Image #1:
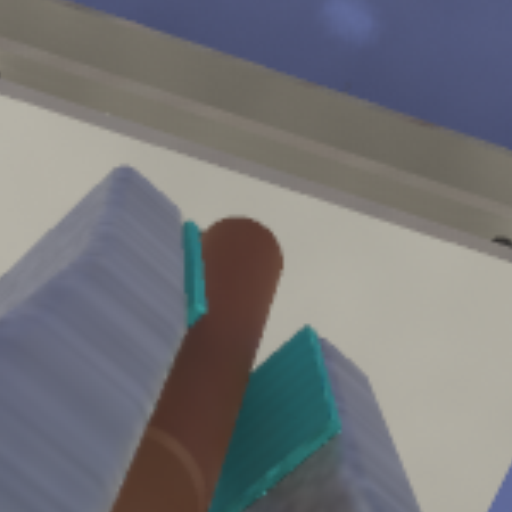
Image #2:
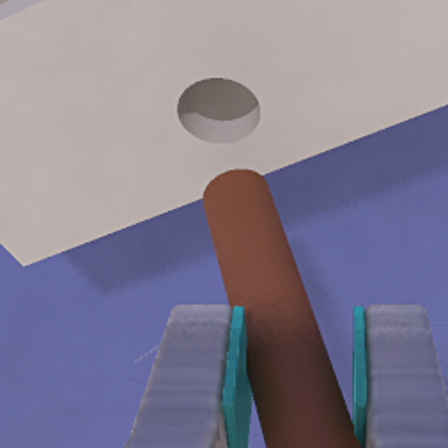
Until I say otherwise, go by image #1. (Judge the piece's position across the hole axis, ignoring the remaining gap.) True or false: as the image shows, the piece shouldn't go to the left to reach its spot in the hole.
False
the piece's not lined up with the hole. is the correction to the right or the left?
to the left
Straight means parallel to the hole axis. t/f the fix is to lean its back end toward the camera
false
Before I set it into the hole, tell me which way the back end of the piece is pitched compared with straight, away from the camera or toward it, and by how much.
Toward the camera by 11°
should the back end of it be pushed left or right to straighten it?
right
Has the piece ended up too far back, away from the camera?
No
